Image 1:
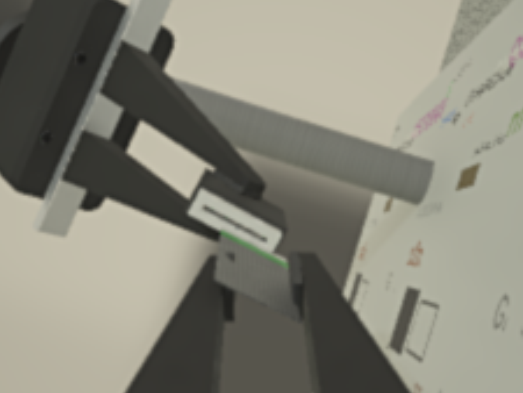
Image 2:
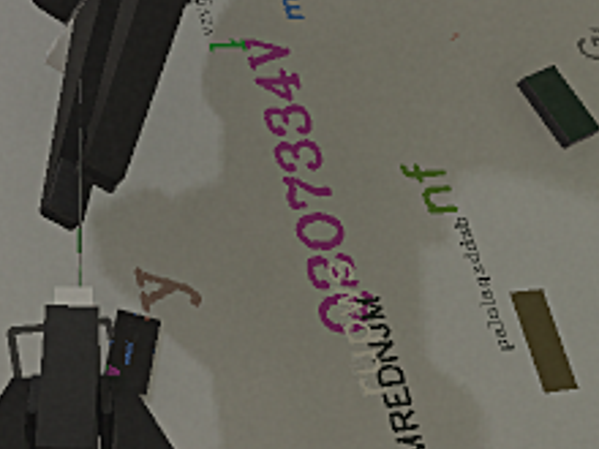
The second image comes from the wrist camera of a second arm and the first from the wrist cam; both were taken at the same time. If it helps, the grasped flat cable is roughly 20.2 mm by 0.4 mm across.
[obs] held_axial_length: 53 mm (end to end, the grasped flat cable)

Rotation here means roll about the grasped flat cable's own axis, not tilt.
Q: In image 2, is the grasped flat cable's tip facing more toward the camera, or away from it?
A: toward
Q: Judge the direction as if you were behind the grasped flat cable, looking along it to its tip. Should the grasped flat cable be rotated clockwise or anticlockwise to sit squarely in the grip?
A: anticlockwise
